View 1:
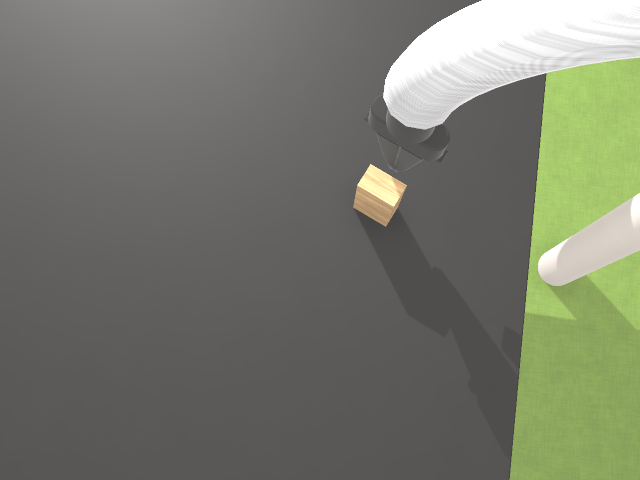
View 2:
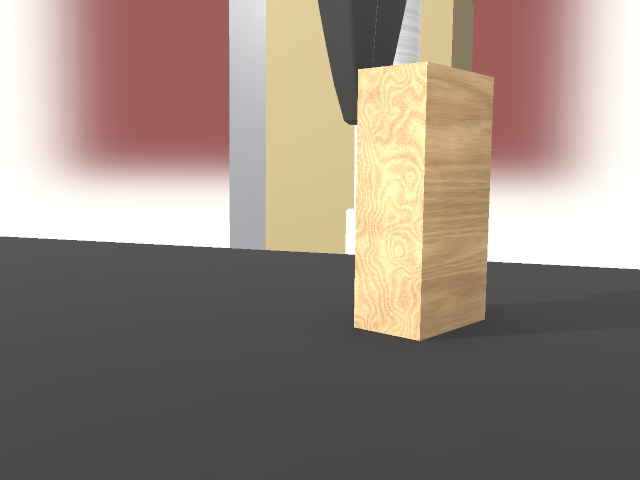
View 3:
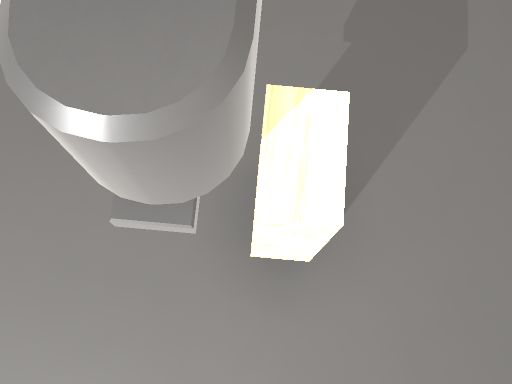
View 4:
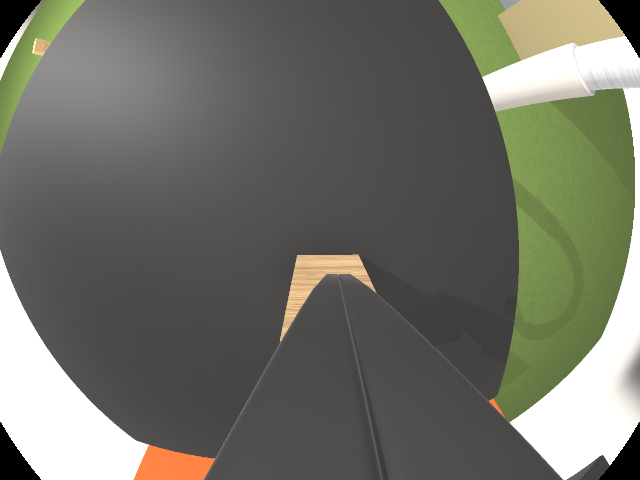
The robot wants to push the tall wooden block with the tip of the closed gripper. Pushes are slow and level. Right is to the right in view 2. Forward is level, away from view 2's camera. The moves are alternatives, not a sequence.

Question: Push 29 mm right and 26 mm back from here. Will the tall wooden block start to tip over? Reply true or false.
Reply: true

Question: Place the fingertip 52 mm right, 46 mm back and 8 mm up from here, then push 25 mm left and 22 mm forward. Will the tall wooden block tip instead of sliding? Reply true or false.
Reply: true
